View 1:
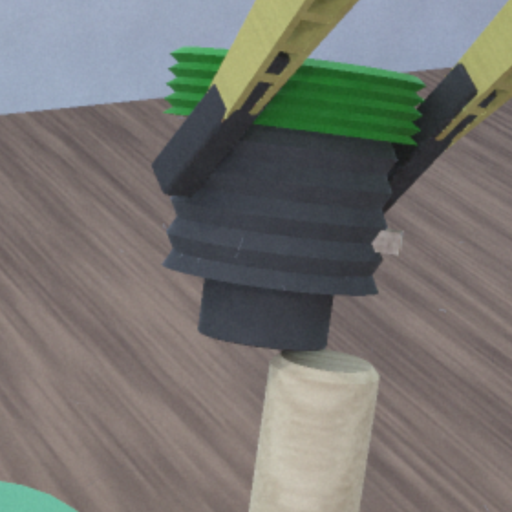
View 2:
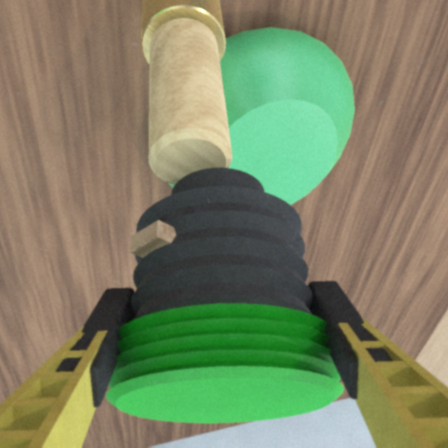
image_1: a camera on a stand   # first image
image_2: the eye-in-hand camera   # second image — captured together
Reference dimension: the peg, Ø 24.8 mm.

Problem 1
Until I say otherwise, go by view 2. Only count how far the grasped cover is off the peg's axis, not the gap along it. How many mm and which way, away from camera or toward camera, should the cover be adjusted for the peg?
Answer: 14.2 mm toward the camera.
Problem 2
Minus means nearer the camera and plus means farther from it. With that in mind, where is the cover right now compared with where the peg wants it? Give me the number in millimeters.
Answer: +14.2 mm
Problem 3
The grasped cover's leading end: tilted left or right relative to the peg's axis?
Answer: Right
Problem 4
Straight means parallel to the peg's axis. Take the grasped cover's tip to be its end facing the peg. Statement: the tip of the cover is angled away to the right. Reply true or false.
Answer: true
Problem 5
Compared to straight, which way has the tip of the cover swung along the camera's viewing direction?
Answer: Toward the camera
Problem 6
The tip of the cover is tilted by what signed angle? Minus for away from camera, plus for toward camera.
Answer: +4°
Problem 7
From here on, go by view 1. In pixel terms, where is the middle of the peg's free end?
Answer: x=326, y=359
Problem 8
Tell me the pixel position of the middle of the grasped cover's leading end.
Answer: x=262, y=339
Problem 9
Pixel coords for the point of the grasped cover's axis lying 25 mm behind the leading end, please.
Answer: x=276, y=230
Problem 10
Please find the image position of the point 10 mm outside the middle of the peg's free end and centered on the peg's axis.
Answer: x=332, y=316
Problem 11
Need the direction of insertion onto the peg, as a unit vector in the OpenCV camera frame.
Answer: [-0.13, 0.97, 0.19]
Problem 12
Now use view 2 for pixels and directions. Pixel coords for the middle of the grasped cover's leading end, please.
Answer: x=217, y=196
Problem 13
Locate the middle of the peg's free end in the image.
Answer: x=190, y=164
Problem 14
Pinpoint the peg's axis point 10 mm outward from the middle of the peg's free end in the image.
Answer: x=192, y=190
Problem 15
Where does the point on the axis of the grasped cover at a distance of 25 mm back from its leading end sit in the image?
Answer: x=220, y=266
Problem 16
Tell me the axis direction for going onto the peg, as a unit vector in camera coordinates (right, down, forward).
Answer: [-0.07, -0.80, 0.59]
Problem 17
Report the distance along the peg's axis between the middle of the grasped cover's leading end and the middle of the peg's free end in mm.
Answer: 1.4 mm
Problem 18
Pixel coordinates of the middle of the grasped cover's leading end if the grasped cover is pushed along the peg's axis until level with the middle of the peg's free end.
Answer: x=217, y=192
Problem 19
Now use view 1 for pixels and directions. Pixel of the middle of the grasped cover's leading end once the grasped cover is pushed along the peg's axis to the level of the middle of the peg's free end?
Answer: x=261, y=344
